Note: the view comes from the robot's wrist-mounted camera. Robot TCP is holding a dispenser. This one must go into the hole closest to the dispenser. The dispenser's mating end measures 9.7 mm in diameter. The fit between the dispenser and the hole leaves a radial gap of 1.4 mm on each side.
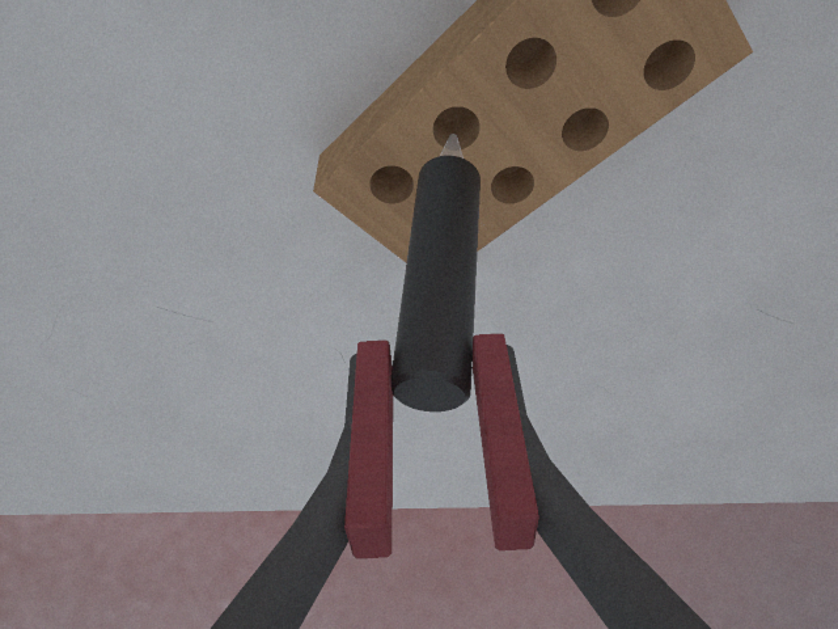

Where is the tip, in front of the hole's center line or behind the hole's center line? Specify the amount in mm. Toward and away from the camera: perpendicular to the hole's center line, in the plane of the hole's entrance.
1.0 mm behind

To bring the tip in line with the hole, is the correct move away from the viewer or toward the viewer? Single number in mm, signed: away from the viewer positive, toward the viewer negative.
-1.0

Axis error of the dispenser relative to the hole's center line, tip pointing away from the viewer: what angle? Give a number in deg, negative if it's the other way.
-8
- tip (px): (453, 136)
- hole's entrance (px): (456, 129)
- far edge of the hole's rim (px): (459, 150)
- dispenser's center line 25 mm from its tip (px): (447, 202)
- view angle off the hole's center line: 28 degrees
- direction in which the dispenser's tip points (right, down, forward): [0.08, -0.81, 0.58]
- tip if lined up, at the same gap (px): (456, 132)
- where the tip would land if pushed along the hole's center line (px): (452, 133)
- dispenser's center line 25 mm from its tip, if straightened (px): (460, 189)
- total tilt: 12 degrees
